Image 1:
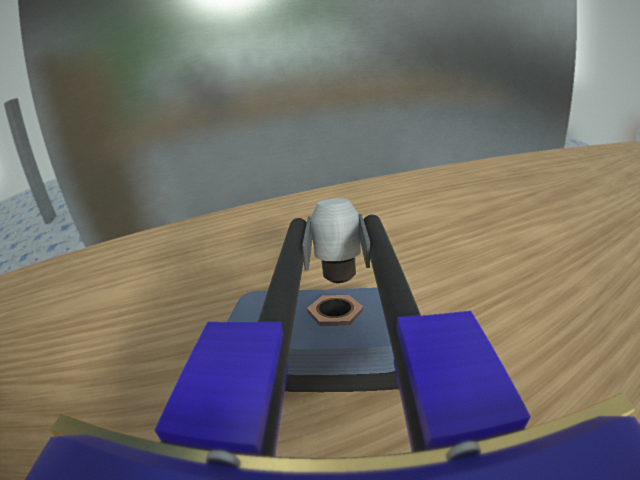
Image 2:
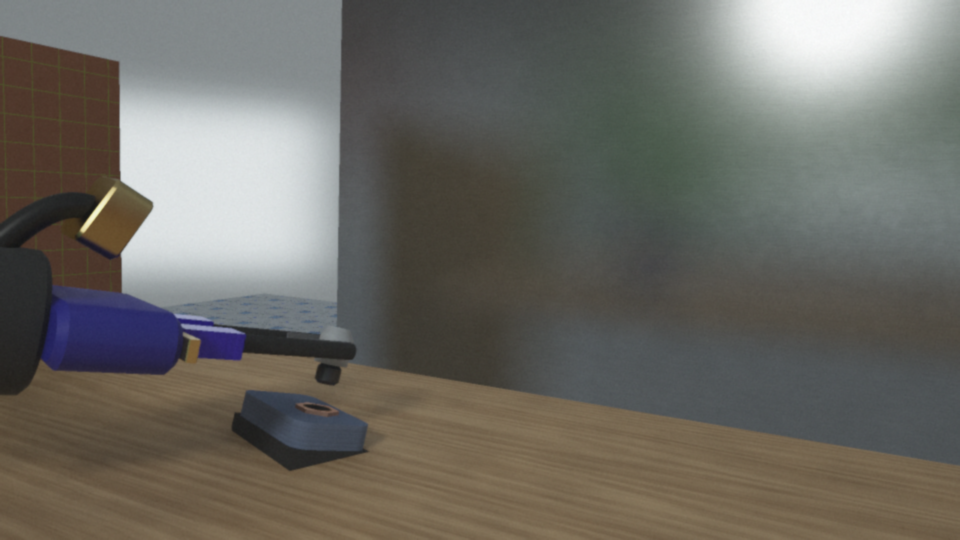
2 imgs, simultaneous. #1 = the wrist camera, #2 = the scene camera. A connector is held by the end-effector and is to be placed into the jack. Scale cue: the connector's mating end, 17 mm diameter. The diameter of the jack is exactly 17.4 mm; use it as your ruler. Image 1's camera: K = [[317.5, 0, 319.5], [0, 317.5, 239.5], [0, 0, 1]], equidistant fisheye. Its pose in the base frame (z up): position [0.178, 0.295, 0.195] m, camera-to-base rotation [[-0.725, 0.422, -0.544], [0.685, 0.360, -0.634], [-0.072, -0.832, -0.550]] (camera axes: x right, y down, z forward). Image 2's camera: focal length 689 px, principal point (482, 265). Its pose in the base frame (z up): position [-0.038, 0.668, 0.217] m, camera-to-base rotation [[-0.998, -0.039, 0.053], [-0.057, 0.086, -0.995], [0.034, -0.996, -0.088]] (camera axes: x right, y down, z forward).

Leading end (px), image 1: (339, 278)
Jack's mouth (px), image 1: (335, 307)
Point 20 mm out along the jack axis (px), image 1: (333, 274)
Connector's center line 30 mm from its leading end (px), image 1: (334, 221)
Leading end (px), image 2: (325, 383)
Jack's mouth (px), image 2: (317, 407)
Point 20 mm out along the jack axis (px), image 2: (324, 379)
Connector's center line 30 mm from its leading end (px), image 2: (336, 341)
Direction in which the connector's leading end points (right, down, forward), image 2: [-0.21, 0.97, -0.13]
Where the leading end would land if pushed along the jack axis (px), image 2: (320, 408)
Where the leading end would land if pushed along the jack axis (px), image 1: (340, 307)
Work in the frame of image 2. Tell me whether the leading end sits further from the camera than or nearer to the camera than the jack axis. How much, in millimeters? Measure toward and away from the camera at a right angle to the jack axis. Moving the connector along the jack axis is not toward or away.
Nearer, 3 mm
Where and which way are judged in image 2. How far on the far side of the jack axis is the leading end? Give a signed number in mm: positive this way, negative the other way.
-3
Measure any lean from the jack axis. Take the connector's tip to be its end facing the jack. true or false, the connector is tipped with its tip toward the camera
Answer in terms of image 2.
true
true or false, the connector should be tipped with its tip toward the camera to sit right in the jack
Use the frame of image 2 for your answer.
false
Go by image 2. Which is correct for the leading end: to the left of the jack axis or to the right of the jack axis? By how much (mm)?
Right, 2 mm
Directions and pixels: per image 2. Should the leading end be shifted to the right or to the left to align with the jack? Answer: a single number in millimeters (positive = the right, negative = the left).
-2
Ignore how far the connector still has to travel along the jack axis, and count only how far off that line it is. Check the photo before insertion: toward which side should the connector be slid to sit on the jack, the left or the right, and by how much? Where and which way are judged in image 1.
The left, 3 mm
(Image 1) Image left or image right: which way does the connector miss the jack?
Image right
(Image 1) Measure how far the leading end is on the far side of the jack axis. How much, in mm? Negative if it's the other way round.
0
